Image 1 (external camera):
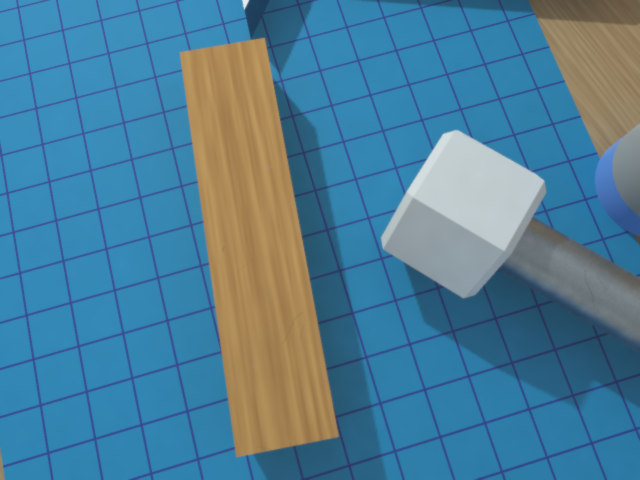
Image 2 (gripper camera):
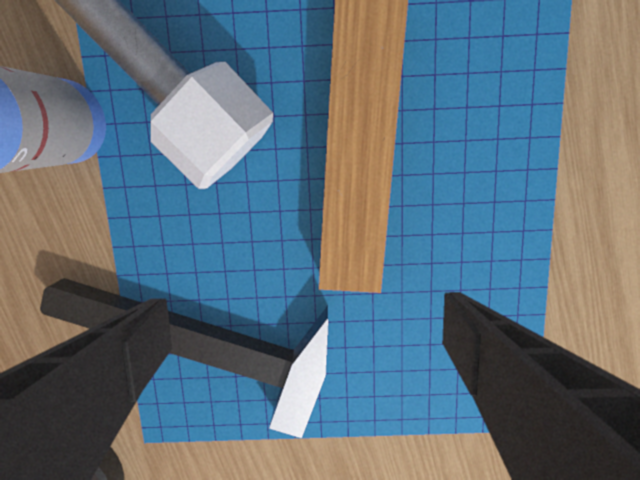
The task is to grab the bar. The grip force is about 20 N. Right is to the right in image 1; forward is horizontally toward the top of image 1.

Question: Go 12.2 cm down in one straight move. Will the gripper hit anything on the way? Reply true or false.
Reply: false
